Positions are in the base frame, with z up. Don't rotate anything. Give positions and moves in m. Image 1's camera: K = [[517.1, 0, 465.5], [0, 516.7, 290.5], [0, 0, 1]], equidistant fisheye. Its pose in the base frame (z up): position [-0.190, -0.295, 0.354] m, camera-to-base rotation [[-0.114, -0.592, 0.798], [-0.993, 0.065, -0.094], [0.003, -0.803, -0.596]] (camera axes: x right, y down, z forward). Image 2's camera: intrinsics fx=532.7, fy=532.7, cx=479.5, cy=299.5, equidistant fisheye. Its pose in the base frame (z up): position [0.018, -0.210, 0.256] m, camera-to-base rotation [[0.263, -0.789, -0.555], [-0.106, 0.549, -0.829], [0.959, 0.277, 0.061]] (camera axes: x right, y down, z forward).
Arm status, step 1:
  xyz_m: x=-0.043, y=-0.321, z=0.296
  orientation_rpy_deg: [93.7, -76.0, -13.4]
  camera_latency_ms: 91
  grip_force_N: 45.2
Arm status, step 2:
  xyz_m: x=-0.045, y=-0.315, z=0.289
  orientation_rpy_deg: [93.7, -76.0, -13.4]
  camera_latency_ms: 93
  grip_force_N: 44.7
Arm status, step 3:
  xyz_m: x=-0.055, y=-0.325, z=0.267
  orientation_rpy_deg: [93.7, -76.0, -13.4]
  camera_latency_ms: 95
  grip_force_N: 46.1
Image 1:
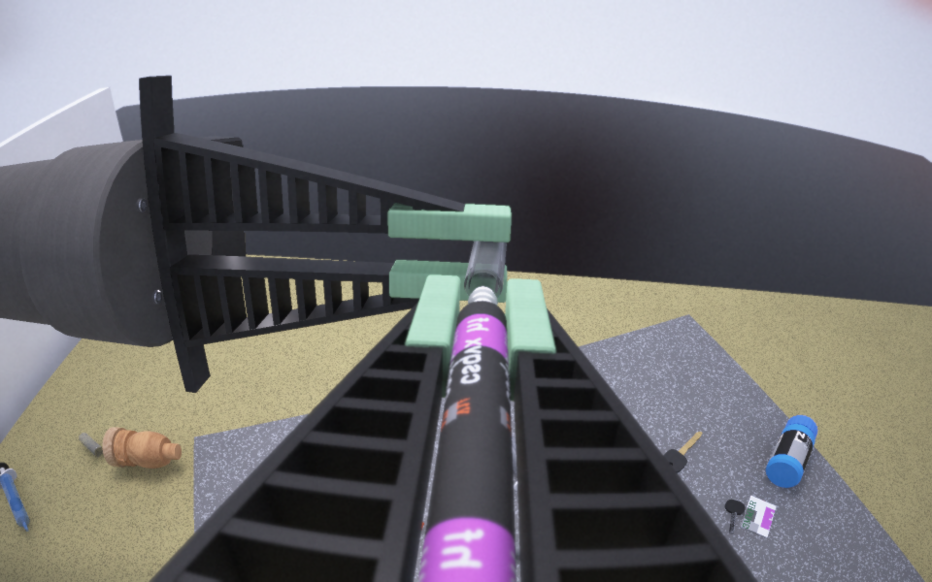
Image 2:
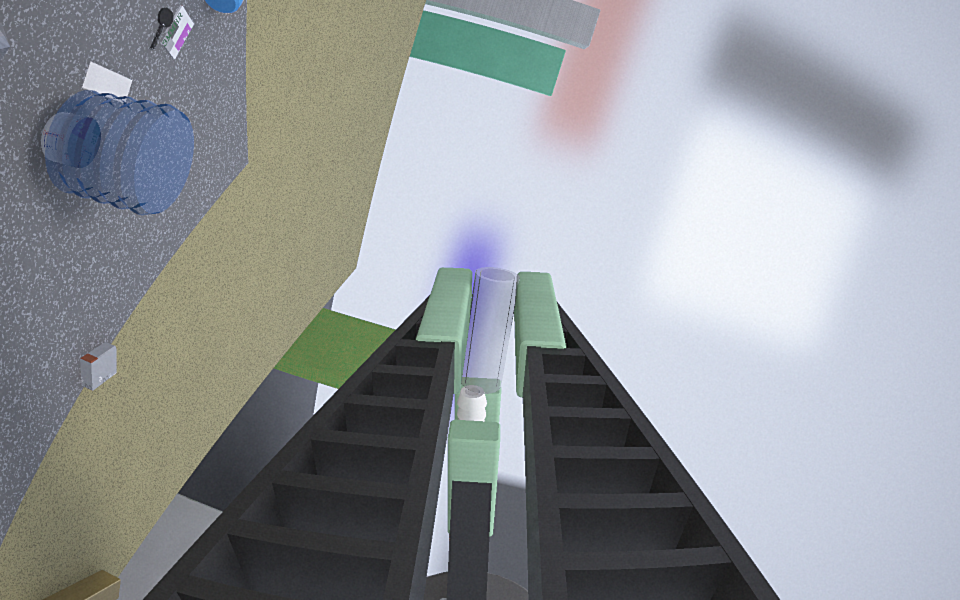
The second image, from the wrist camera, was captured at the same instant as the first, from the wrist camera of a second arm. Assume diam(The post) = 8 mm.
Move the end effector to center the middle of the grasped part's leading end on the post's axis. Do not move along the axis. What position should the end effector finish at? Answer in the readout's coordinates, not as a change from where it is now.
x=-0.056, y=-0.325, z=0.265
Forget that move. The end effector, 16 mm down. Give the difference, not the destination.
x=0.000, y=0.000, z=-0.016
